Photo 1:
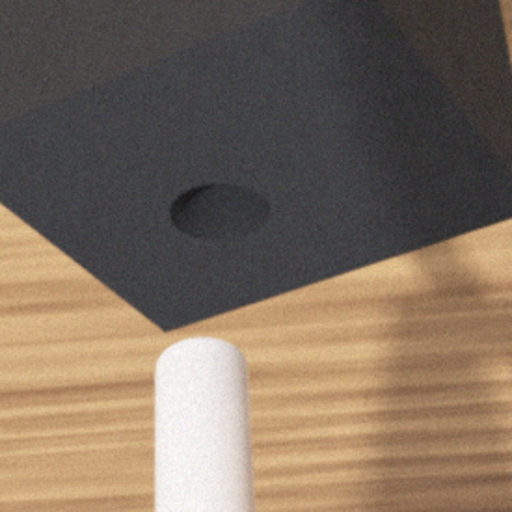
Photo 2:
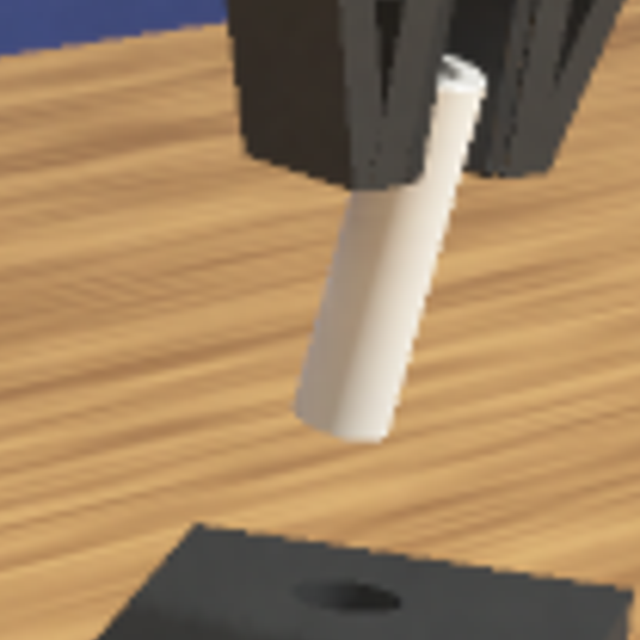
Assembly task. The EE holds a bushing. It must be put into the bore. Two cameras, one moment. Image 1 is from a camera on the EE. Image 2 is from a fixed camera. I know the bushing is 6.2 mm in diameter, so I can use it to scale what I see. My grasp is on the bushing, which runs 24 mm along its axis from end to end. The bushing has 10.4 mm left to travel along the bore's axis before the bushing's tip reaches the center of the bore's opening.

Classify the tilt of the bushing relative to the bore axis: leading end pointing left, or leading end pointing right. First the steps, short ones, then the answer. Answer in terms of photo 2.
Leading end at [340, 418]
10 mm back along its center line: [380, 272]
If it were straight, that would be at [356, 261]
The difference has a component of 25.2 px right
At about 16.31 px/mm, that's 25.2 / 16.31 = 1.5 mm
Its tail end leans asin(1.5 / 10) = 9° that way, so its leading end points left
Answer: left

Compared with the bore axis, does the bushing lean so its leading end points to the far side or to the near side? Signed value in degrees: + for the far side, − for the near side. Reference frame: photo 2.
+8

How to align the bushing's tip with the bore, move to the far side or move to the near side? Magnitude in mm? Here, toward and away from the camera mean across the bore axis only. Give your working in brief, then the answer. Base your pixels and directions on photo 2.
Photo 2: leading end at [340, 418], bore at [345, 596]
Photo 1: leading end at [201, 368], bore at [219, 212]
Let g be the gap along the axis, d the offset away from photo 2's camera, and s the offset to the right in photo 2
s ≈ -1.5 mm
In photo 2 it looks 10.9 mm out along the axis: 0.96 g + 0.26 d = 10.9
In photo 1 it looks -1.5 mm across the axis (right is positive): -0.78 d - 0.62 s = -1.5
Solving: g = 10.5 mm, d = 3.1 mm
Answer: 3.1 mm to the near side
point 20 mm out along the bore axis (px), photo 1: [226, 483]
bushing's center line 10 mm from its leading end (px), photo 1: [205, 494]
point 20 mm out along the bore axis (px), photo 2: [378, 281]
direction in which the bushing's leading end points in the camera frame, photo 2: [-0.23, 0.92, 0.32]
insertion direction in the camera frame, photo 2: [-0.09, 0.98, 0.17]
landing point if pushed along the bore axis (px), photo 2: [323, 581]
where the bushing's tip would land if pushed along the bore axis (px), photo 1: [200, 237]

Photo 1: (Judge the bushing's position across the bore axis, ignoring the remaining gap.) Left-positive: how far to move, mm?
-1.4 mm
